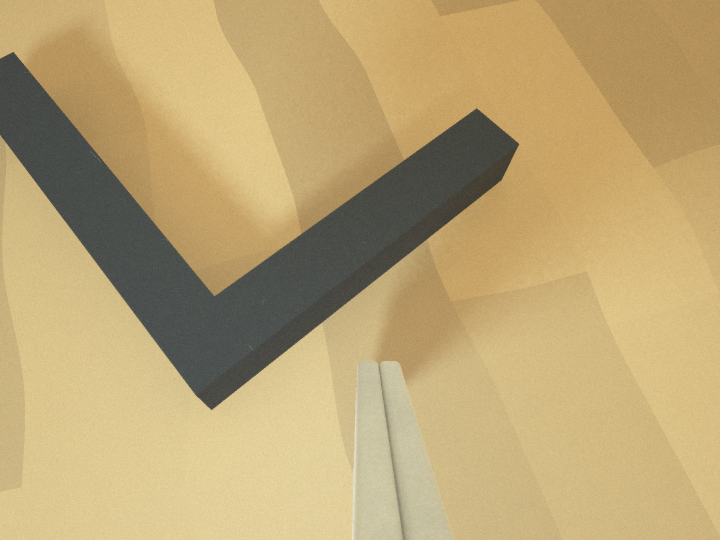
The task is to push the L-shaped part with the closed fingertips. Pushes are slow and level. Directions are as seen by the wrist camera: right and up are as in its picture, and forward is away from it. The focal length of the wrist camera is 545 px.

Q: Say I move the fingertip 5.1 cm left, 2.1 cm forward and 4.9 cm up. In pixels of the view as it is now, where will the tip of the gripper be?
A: (199, 200)

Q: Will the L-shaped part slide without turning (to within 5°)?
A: Yes
